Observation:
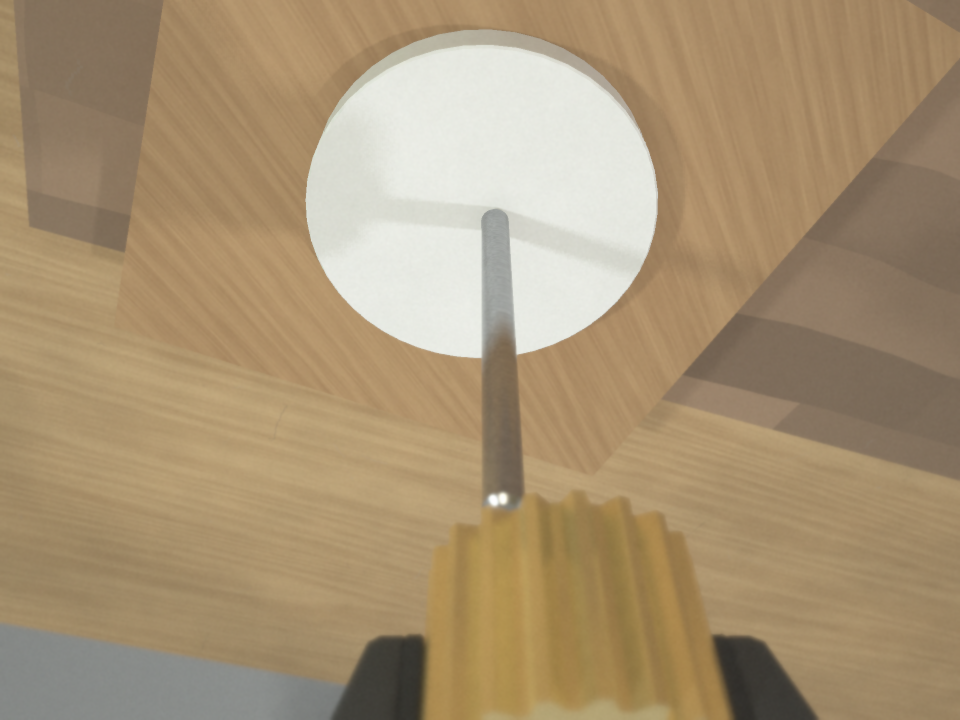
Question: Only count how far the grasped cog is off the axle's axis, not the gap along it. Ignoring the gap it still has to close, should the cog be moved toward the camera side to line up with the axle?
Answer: No
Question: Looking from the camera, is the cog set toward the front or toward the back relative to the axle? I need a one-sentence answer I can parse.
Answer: It is set toward the front.
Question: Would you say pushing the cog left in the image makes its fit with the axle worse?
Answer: No
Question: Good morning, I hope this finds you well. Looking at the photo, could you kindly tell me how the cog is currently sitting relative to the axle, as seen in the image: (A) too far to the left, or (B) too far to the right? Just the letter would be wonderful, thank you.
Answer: B
